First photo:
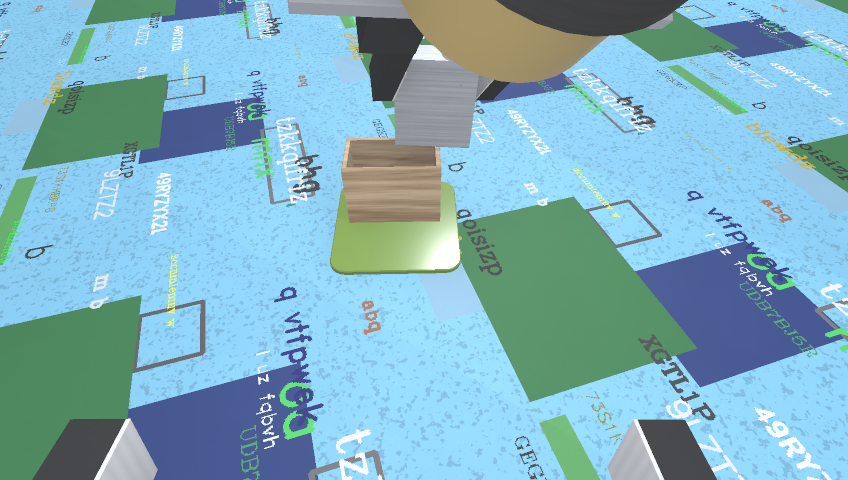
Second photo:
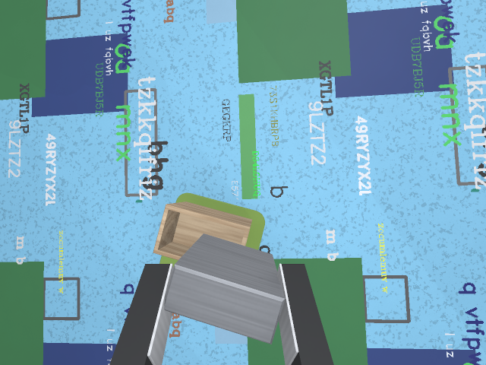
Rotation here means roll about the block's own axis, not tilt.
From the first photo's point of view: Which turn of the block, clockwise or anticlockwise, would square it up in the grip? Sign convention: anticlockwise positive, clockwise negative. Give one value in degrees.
15
